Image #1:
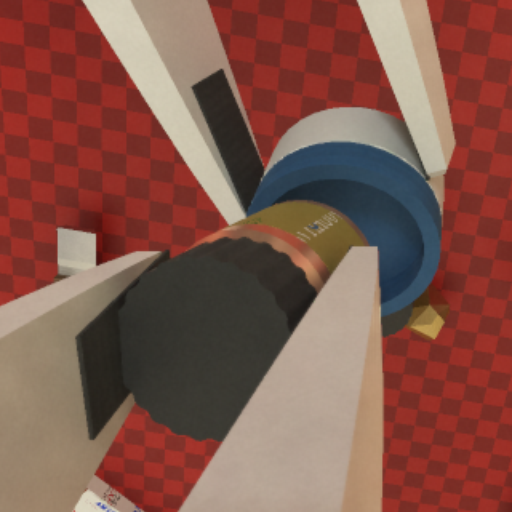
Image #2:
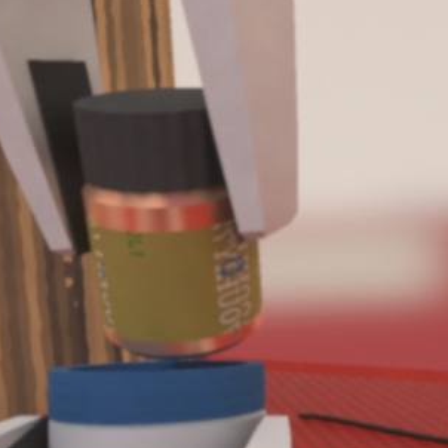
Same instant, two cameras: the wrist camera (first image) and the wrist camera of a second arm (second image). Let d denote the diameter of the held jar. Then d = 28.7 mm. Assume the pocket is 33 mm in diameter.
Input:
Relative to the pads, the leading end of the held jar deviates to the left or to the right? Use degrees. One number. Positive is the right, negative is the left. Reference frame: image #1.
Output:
9

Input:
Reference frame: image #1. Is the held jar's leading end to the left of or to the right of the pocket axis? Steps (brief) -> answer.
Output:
Leading end at [307, 271], pocket at [342, 247]
Gap along the axis ≈ 6.8 mm
Pushed straight in, it lands at [313, 249]
Its miss has a component of 26.9 px to the left
Scale that way ≈ 5.04 px/mm
Offset = 26.9 / 5.04 = 5.3 mm
Answer: Left

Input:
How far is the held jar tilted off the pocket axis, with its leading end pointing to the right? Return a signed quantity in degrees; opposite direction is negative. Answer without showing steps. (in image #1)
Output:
15

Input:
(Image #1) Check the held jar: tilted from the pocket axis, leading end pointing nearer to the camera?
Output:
No

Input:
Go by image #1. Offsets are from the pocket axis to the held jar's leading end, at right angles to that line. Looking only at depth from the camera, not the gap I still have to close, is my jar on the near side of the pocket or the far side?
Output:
It's on the far side.
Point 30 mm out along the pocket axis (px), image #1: [315, 358]
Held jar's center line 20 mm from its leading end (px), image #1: [265, 302]
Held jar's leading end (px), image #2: [186, 329]
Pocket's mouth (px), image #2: [159, 365]
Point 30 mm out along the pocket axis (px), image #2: [156, 207]
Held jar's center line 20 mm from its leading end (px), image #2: [174, 226]
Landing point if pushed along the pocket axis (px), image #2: [187, 365]

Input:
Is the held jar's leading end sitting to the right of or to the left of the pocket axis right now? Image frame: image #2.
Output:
Right

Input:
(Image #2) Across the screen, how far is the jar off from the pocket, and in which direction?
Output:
5.0 mm to the right
